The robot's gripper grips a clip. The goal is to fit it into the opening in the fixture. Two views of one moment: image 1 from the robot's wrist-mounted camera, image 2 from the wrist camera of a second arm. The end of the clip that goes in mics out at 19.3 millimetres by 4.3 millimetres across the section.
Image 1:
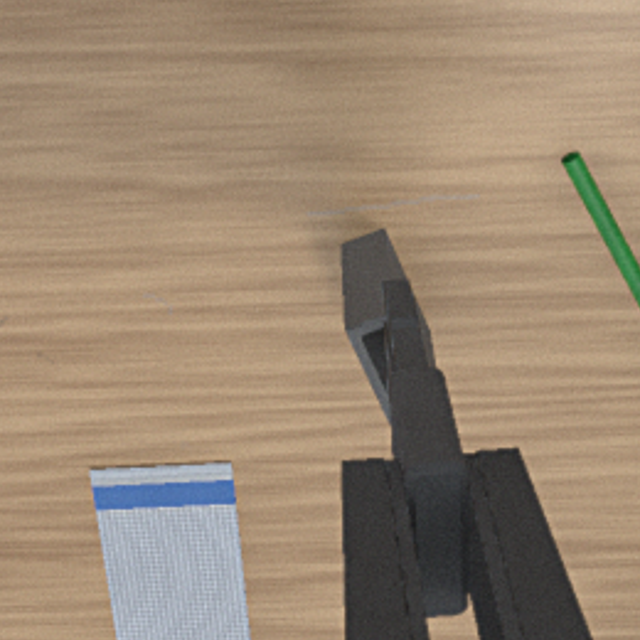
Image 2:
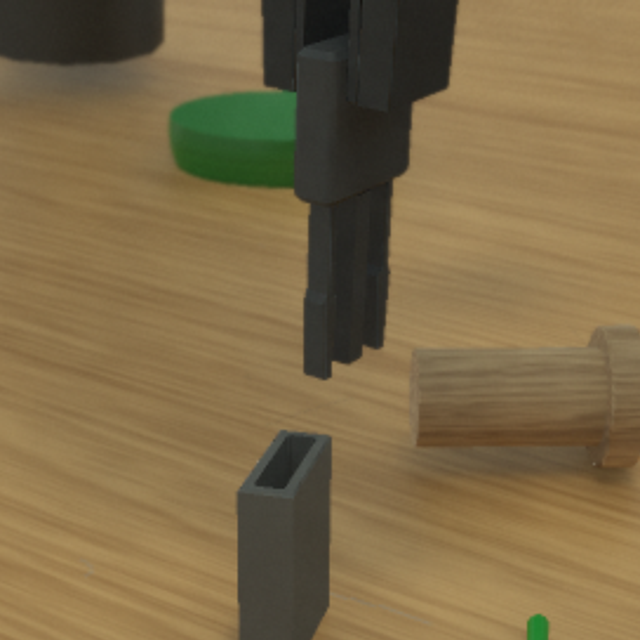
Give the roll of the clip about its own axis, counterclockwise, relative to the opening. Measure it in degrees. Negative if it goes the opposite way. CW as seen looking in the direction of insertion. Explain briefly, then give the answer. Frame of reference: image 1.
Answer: Across its tip, its midline runs from (383, 330) to (411, 328)
Matched to the opening, that would run from (384, 334) to (410, 324)
So it's rolled about 20° clockwise
So: -20
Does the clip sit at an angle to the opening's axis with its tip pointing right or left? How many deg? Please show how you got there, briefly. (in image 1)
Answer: Tip at (397, 329)
50 mm back along its center line: (438, 546)
If it were straight, that would be at (422, 540)
The difference has a component of 16.1 px right
At about 8.47 px/mm, that's 16.1 / 8.47 = 1.9 mm
Its rear end leans asin(1.9 / 50) = 2° that way, so its tip points left
So: left, 2°
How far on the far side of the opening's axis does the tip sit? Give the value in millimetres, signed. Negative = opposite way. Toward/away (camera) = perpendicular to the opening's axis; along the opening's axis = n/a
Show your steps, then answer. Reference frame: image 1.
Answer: Image 1: tip at (397, 329), opening at (396, 379)
Image 2: tip at (344, 360), opening at (286, 461)
Let g be the gap along the axis, d the offset away from image 1's camera, and s the offset to the right in image 1
s ≈ 1.1 mm
In image 1 it looks -7.5 mm out along the axis: 0.53 g + 0.85 d = -7.5
In image 2 it looks 16.2 mm out along the axis: 0.91 g - 0.36 d - 0.22 s = 16.2
Solving: g = 11.7 mm, d = -16.1 mm
So: -16.1
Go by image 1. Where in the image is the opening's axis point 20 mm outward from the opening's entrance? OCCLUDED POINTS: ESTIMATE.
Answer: (403, 449)
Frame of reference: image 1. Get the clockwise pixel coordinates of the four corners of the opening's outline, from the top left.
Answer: (359, 336), (387, 325), (431, 421), (404, 430)
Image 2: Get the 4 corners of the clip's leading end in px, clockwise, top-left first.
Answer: (302, 373), (362, 340), (384, 346), (325, 380)
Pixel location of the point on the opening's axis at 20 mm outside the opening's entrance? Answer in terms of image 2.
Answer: (286, 339)
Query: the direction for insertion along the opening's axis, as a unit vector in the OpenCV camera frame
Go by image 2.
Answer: [-0.01, 0.88, 0.48]
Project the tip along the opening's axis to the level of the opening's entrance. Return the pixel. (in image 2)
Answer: (343, 427)
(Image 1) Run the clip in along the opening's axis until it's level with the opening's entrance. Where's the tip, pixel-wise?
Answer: (392, 293)
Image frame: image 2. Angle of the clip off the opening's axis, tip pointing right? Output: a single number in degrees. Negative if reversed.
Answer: -1
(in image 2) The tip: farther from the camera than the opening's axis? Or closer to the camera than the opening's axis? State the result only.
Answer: farther
